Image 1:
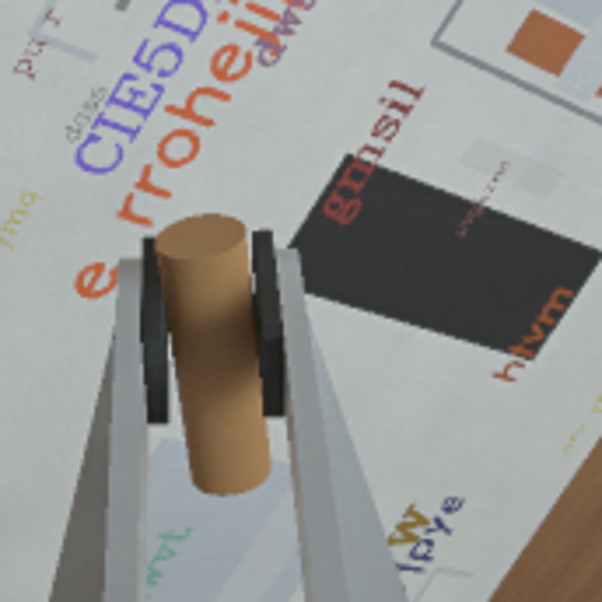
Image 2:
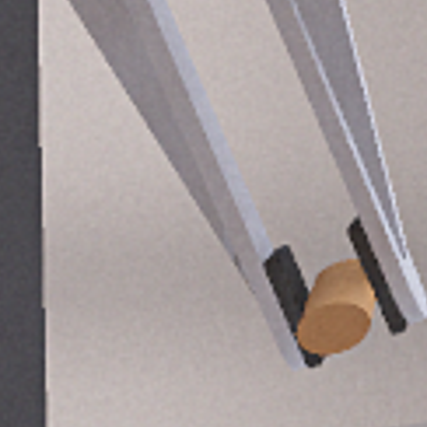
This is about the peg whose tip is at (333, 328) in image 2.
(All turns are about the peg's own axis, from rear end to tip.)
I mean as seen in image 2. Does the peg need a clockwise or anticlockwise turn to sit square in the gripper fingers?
Anticlockwise
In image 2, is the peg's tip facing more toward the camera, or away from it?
Toward
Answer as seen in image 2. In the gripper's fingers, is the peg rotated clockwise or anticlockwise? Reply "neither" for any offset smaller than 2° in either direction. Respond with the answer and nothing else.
Clockwise
